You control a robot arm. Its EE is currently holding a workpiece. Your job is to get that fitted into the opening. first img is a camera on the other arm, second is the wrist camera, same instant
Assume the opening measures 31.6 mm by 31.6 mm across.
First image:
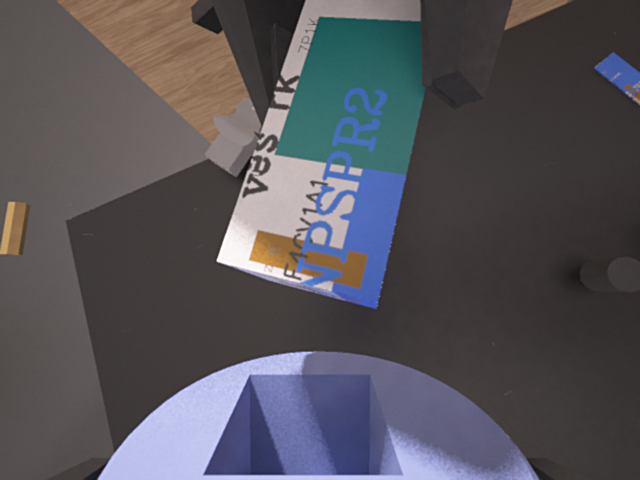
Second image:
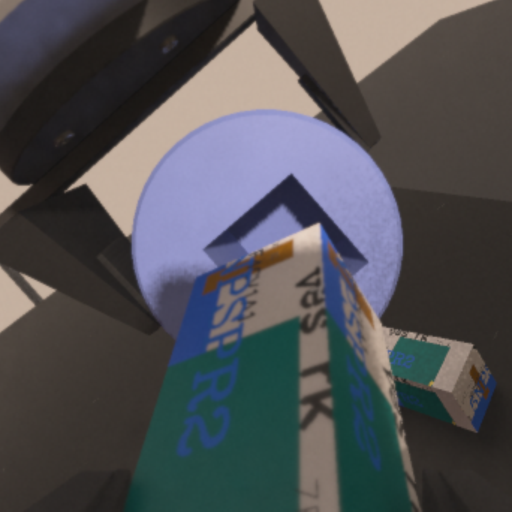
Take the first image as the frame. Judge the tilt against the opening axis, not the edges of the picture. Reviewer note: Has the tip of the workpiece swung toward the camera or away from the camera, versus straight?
The tip has swung 15° toward the camera.

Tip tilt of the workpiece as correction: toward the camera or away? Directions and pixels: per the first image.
As correction, the tip should be tilted 15° away from the camera.

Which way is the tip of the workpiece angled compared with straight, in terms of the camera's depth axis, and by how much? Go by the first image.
Toward the camera, 15°

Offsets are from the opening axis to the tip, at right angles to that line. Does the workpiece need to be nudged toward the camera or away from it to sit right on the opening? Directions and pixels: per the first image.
Toward it

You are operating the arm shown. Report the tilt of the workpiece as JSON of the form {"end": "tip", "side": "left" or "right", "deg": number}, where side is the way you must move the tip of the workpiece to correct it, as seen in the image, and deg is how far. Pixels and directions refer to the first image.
{"end": "tip", "side": "right", "deg": 16}

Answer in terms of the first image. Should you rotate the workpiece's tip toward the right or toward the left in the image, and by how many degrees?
Toward the right, 16°
